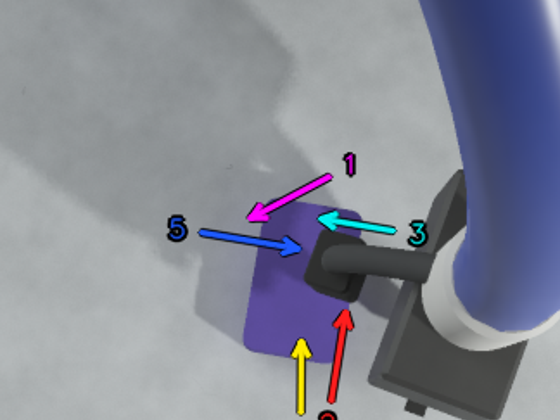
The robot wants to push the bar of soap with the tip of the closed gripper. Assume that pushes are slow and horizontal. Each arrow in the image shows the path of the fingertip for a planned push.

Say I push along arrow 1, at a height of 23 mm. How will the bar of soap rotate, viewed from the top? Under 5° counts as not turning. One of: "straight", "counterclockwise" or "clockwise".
counterclockwise
